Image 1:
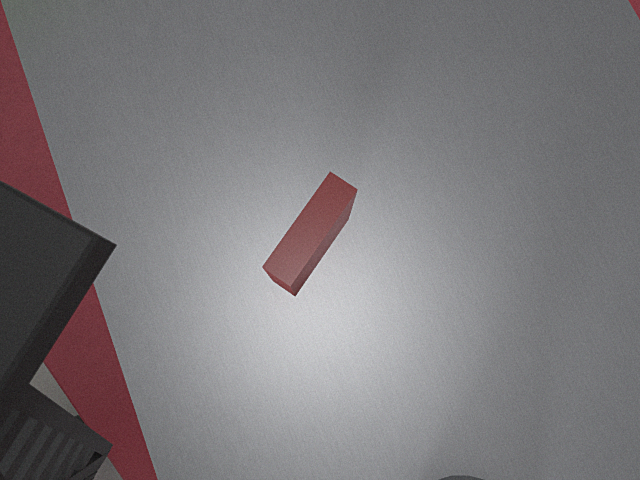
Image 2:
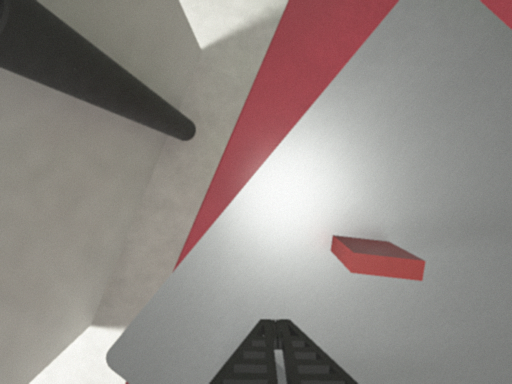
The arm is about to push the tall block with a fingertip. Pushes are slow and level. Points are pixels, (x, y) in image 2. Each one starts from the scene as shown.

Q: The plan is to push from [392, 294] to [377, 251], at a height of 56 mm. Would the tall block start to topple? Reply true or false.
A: true

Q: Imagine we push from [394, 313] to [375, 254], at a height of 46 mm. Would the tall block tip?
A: Yes.

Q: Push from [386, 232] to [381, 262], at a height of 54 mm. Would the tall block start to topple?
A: Yes

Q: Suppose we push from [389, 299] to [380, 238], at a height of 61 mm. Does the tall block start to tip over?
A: Yes.
